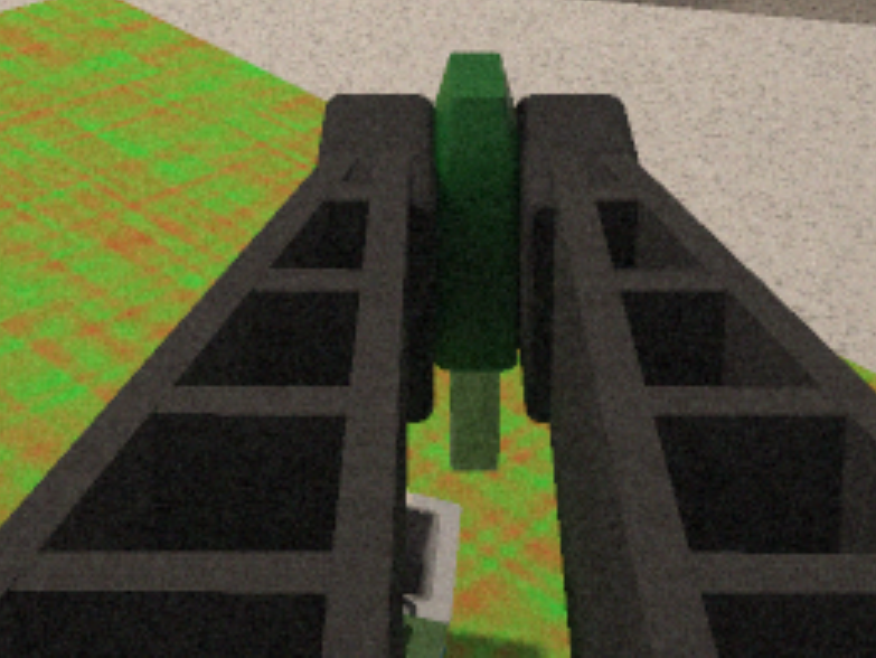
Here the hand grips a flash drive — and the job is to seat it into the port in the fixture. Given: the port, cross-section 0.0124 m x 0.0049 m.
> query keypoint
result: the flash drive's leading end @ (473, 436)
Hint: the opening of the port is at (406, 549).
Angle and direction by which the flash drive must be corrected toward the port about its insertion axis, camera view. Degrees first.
4° clockwise

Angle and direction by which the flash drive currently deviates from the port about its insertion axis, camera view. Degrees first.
4° counterclockwise

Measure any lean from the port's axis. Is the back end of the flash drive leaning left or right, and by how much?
Left, 12°

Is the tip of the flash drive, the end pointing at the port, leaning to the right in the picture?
Yes

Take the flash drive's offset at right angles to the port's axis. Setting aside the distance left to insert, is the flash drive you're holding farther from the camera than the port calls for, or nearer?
Farther

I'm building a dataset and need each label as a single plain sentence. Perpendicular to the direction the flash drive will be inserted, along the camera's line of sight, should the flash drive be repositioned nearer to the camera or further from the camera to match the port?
It should be repositioned nearer to the camera.

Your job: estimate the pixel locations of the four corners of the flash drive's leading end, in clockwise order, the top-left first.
(449, 400), (494, 400), (499, 473), (450, 473)

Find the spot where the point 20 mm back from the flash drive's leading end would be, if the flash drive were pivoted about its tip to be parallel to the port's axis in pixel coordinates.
(519, 254)

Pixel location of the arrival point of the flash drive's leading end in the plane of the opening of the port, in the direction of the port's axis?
(443, 553)
